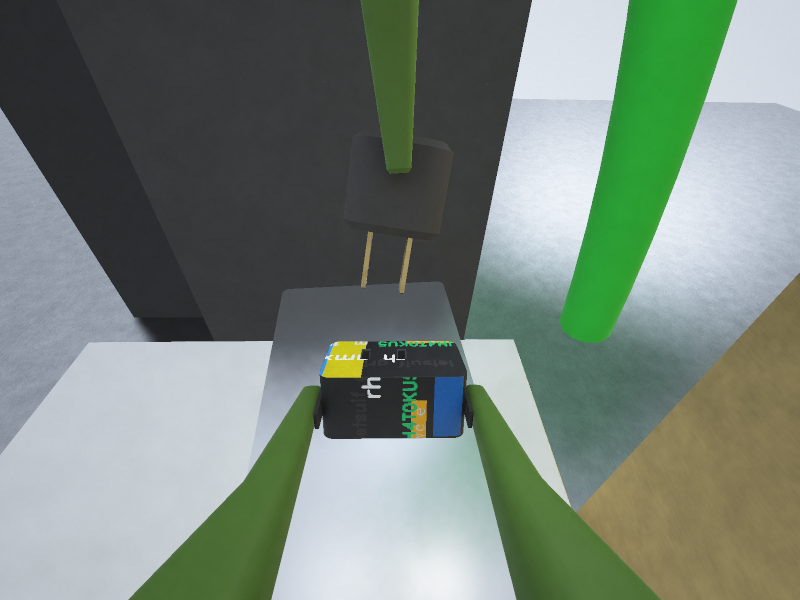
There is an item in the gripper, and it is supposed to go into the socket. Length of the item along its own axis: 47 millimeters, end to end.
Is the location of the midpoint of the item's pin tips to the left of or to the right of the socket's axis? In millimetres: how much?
Left, 0.3 mm

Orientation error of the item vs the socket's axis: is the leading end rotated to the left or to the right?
Left

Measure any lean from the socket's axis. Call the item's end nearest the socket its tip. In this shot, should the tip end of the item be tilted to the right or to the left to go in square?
It should be tilted to the right.

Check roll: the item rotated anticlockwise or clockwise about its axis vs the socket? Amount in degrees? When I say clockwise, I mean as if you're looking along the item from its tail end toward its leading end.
Anticlockwise, 1 deg

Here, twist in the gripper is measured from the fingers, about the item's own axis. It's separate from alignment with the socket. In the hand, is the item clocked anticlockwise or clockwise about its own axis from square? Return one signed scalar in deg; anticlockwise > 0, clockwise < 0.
1
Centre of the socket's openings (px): [383, 353]
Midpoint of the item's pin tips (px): [382, 289]
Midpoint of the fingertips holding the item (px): [398, 173]
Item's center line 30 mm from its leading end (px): [395, 197]
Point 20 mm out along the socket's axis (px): [383, 299]
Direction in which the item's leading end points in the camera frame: [-0.15, 0.96, 0.23]

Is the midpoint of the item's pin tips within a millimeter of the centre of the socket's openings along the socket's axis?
No
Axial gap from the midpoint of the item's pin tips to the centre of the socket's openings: 23.6 mm
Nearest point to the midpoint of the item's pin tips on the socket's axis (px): [383, 289]
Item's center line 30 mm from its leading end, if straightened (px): [381, 196]
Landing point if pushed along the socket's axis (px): [383, 353]
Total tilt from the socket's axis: 9 deg
